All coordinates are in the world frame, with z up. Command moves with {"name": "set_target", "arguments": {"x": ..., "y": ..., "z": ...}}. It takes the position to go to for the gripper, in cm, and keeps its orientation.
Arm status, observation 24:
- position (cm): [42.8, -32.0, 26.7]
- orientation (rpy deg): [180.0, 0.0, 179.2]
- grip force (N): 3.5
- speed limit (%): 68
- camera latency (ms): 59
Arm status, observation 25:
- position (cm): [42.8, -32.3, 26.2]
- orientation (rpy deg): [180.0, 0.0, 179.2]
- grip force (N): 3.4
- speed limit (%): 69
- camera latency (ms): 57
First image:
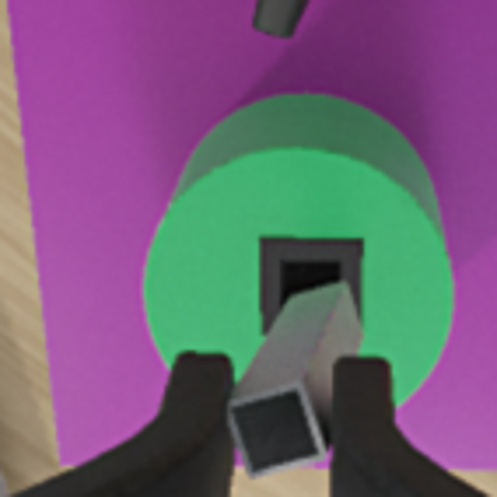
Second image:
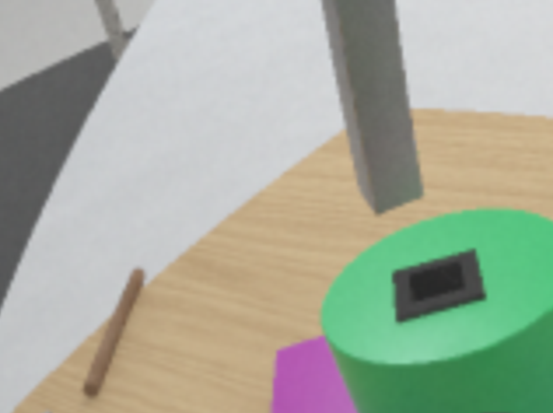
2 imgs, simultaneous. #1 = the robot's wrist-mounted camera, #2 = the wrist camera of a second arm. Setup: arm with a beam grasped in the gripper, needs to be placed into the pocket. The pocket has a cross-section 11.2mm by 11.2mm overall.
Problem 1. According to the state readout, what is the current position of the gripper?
[42.8, -32.3, 26.2]
